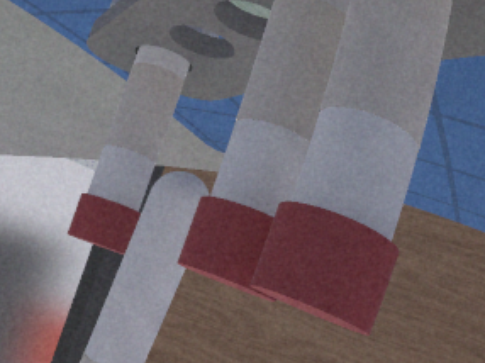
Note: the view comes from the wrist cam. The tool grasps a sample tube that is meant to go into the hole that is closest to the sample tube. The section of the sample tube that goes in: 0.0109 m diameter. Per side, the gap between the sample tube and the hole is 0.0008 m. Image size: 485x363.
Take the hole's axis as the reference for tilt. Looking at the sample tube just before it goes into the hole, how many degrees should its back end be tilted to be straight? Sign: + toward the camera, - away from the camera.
+4°
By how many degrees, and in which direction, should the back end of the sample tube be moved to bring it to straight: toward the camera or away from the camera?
4°, toward the camera
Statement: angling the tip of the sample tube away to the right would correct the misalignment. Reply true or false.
false
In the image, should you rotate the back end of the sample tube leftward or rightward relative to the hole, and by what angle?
Rightward, 3°
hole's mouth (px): [202, 42]
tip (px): [190, 174]
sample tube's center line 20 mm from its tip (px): [148, 277]
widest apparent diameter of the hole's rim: 70 px
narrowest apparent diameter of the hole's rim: 26 px
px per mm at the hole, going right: 5.6
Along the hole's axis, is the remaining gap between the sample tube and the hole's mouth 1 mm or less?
no
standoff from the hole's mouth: 24.5 mm
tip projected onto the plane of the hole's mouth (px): [231, 54]
